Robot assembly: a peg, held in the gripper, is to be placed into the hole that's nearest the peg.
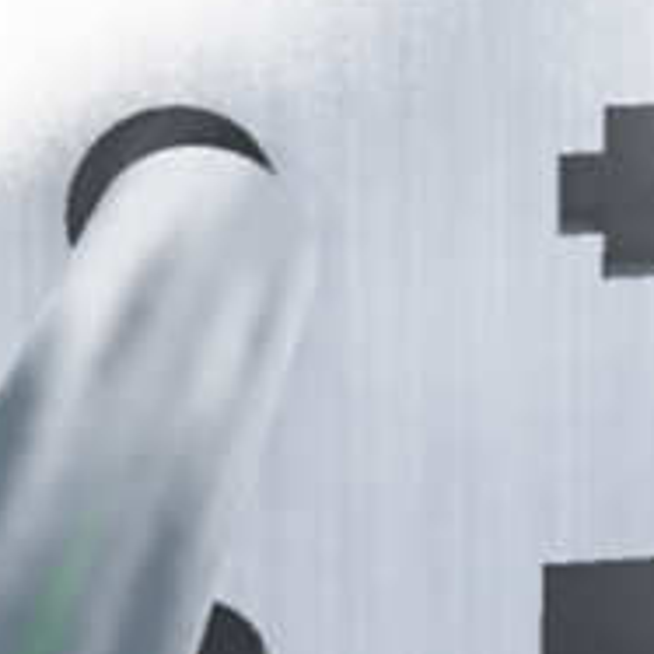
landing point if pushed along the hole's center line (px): (184, 212)
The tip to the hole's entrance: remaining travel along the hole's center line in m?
Can't tell exactly from nearly end-on: about 0.0000 to 0.0230 m. A look from the side would settle it.
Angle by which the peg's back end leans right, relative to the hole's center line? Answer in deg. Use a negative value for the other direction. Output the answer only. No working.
-18.3
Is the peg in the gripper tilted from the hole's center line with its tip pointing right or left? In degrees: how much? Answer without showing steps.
18.3° right
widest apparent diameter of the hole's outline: 219 px
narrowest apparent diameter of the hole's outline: 211 px
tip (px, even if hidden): (206, 244)
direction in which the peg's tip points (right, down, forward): [0.21, -0.37, 0.91]
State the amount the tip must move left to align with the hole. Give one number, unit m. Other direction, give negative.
+0.0010
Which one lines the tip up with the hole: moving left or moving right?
left
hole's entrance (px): (174, 213)
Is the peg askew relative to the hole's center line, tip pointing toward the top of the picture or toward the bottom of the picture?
up
